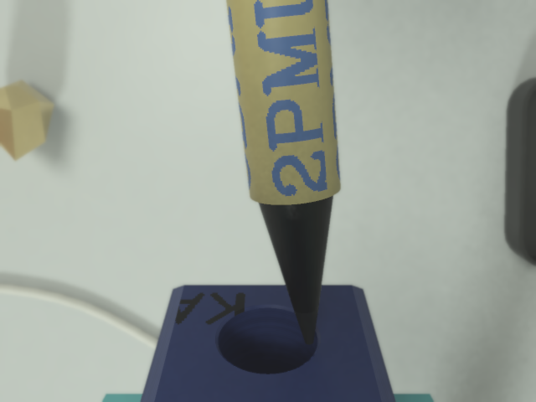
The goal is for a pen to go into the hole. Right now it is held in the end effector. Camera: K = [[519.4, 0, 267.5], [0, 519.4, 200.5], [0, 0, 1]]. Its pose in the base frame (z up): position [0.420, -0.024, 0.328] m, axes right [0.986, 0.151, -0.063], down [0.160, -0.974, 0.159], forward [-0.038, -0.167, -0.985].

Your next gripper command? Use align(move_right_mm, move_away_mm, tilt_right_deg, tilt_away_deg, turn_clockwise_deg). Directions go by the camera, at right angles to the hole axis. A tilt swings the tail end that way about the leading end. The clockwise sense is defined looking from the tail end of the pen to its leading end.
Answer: align(-5.1, 1.2, 6, -9, 0)

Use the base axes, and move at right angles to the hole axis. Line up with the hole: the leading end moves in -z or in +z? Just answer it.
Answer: -z

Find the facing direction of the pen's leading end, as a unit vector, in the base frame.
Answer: [0.25, -0.96, -0.13]

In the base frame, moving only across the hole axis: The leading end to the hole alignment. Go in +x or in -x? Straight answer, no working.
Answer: -x

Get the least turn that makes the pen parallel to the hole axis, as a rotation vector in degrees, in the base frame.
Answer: [8, 3, -6]
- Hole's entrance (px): (267, 336)
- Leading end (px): (309, 342)
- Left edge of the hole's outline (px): (218, 334)
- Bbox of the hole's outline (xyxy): [217, 306, 317, 371]
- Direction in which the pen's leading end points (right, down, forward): [0.11, 0.95, 0.28]

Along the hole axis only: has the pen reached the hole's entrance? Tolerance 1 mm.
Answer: Yes
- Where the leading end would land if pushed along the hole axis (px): (309, 343)
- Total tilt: 11°
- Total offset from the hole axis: 5 mm
